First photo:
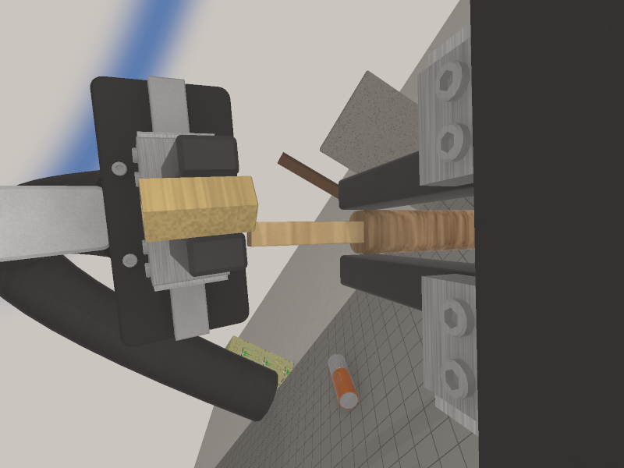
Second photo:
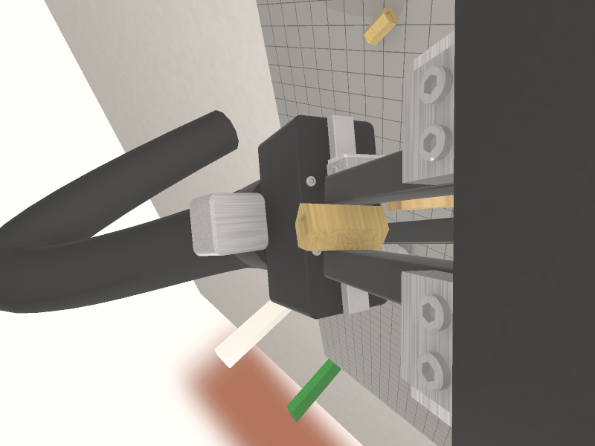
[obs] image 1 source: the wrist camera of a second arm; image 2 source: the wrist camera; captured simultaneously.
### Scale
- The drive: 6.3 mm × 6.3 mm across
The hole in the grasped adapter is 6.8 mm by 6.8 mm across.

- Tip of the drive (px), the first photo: (249,234)
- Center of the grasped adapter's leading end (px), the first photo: (248,203)
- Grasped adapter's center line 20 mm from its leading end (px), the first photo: (159,208)
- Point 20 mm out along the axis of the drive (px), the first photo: (166,236)
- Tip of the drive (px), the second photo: (393,199)
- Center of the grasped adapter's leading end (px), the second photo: (375,227)
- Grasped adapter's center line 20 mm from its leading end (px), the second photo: (314,226)
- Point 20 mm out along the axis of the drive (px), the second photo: (333,201)
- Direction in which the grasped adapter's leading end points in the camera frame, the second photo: [0.95, 0.01, 0.32]
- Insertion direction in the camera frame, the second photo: [0.90, -0.06, 0.42]
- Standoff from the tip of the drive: 1.3 mm
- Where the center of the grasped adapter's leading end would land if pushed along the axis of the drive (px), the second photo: (378,226)
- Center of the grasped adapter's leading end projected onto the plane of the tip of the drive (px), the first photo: (254,203)
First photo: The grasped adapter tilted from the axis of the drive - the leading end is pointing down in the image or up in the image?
Up
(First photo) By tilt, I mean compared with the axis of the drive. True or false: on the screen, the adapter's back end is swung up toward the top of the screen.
False
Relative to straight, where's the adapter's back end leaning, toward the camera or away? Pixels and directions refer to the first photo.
It's leaning toward the camera.
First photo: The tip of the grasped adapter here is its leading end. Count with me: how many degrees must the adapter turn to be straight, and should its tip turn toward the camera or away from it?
6 degrees, toward the camera.
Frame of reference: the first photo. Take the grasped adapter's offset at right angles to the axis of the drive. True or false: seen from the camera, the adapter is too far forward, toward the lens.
True
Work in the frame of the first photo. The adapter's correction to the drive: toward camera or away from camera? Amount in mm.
Away from camera, 7.0 mm.
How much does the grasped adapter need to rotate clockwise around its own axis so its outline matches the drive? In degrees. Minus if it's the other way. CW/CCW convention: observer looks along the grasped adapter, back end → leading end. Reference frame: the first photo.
23
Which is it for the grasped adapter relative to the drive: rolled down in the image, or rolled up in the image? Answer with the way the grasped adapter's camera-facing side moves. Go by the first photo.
Up
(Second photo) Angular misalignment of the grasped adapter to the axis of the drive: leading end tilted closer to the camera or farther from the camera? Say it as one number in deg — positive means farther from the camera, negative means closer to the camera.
-6
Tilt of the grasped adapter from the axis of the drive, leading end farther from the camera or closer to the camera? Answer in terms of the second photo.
Closer
